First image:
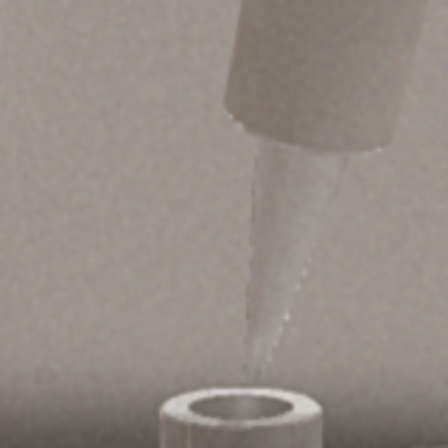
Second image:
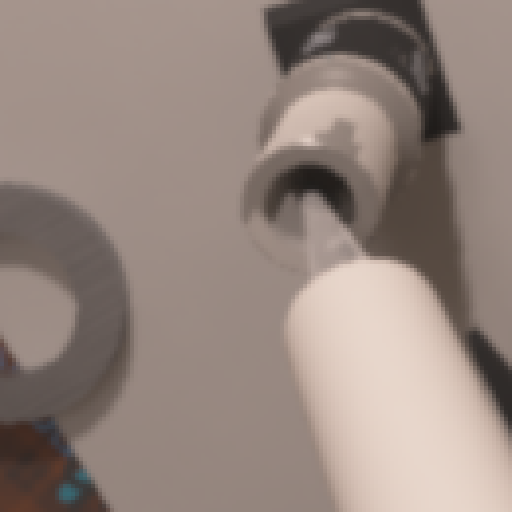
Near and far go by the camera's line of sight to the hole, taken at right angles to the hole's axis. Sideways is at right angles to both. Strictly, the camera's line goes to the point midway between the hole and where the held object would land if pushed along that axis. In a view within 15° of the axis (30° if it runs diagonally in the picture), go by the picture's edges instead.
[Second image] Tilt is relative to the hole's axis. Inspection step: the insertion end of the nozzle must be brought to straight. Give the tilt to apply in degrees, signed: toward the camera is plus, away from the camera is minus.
-4°
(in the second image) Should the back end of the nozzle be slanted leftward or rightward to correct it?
It should be slanted leftward.
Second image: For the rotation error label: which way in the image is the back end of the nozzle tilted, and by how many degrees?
Right, 20°
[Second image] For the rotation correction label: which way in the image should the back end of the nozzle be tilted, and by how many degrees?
Left, 20°
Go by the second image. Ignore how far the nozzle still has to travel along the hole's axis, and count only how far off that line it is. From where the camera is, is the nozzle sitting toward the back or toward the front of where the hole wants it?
front
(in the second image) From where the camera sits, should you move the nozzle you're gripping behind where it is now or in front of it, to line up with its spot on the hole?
Behind
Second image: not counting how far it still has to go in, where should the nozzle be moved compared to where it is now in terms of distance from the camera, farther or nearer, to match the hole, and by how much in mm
farther, 2.2 mm
